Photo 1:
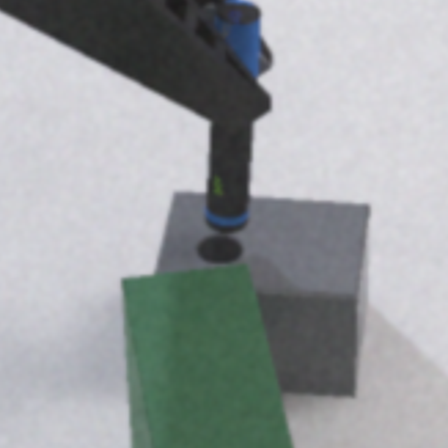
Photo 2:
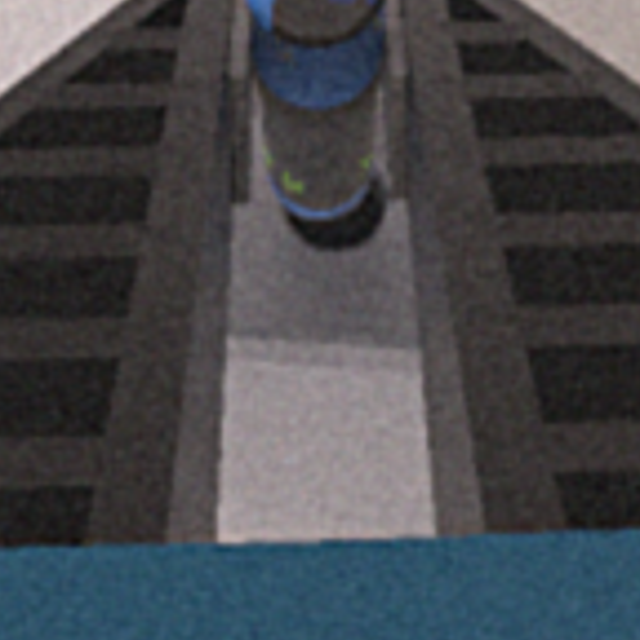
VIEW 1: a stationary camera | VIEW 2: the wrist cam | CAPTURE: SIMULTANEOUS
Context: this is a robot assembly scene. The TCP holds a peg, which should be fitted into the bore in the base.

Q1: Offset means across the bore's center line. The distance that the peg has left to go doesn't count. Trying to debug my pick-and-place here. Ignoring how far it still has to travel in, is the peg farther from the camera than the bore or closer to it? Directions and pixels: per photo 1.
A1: Farther
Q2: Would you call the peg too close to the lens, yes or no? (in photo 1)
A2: No
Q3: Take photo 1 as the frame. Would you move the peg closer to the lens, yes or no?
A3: Yes
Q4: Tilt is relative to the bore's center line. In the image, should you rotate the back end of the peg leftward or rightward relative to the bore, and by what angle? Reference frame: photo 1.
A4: Leftward, 4°
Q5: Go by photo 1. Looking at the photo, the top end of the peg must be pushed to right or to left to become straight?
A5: left
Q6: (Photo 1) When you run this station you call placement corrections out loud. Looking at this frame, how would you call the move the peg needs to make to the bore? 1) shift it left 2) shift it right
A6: 1
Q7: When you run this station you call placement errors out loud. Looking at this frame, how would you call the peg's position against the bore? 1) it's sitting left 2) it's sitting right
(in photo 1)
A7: 2
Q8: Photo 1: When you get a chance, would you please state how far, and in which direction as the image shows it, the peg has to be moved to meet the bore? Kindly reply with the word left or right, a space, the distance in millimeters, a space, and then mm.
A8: left 2 mm
